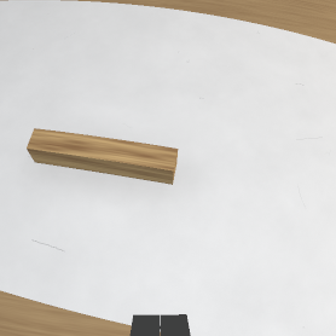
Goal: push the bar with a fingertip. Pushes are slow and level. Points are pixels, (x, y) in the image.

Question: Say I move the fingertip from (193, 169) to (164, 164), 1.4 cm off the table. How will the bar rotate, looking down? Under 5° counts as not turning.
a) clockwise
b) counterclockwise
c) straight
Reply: c
